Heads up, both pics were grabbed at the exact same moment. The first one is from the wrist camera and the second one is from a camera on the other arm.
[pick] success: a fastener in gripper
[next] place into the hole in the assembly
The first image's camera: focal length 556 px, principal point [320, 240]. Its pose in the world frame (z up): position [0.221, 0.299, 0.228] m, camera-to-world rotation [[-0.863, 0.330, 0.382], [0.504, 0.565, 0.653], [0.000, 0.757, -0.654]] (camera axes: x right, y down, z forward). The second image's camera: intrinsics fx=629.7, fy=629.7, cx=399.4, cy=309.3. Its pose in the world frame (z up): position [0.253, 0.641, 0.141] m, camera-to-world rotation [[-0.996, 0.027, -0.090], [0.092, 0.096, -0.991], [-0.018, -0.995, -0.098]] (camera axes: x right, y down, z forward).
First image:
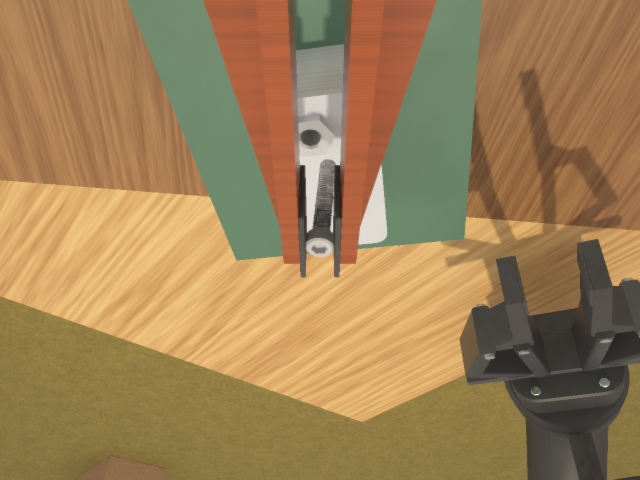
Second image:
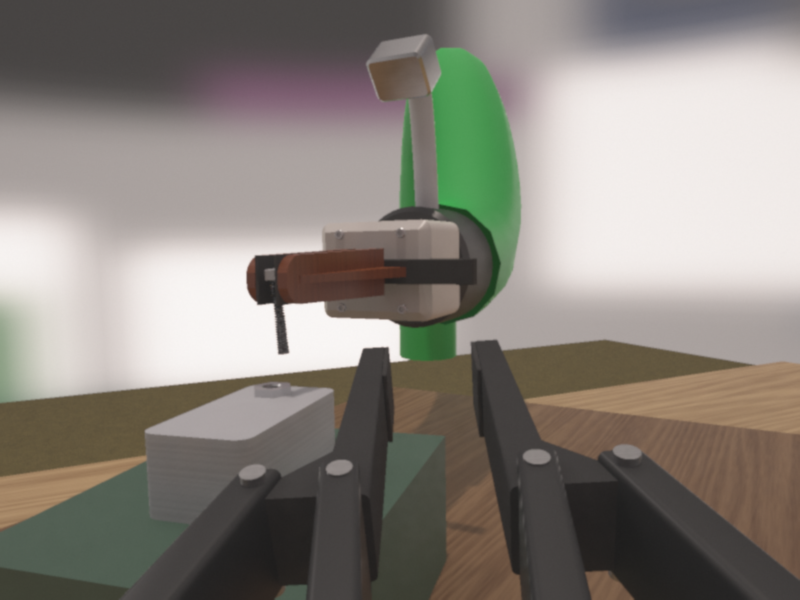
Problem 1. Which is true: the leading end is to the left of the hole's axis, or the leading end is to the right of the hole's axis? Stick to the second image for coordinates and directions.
Right

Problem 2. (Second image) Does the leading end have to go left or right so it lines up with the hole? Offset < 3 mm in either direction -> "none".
Left

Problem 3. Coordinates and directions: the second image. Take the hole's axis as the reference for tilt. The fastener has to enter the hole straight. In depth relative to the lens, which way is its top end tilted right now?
Away from the lens

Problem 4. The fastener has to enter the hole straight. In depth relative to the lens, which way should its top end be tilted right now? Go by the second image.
Toward the lens

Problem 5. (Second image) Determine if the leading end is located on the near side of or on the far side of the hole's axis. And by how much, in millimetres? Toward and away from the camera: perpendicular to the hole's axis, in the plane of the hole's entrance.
Near side, 3 mm

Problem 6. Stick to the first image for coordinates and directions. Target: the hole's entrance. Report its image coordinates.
[310, 139]

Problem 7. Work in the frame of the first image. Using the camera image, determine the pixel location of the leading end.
[328, 164]

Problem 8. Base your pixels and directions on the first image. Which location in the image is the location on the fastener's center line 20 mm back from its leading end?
[323, 213]

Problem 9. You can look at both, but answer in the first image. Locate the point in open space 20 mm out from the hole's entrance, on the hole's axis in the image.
[309, 182]

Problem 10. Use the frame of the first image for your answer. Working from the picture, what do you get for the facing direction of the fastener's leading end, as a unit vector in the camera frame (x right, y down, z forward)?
[0.08, -0.76, 0.64]

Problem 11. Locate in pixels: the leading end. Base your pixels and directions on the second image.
[283, 354]

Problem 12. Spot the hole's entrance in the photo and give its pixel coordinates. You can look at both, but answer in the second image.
[272, 386]

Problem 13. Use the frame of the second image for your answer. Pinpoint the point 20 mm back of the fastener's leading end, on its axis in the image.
[278, 302]

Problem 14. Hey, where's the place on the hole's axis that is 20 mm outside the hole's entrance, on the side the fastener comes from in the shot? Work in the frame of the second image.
[270, 335]

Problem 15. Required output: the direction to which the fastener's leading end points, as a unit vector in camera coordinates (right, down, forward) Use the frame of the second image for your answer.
[0.09, 0.99, 0.07]

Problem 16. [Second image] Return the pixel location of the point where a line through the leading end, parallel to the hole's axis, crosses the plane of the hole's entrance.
[284, 386]

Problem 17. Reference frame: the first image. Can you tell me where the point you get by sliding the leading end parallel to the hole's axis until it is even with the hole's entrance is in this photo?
[327, 137]
